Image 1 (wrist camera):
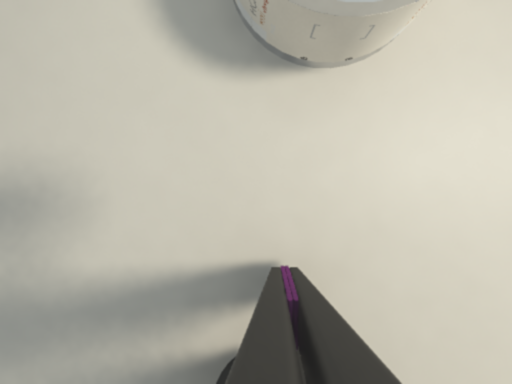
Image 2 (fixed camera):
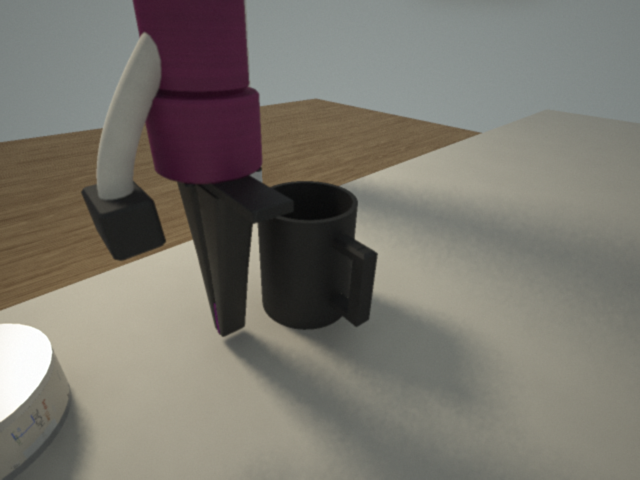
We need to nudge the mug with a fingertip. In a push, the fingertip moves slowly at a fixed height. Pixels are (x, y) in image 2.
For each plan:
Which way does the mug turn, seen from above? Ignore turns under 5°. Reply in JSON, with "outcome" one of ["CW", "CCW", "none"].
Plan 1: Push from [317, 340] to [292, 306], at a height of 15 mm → {"outcome": "CW"}
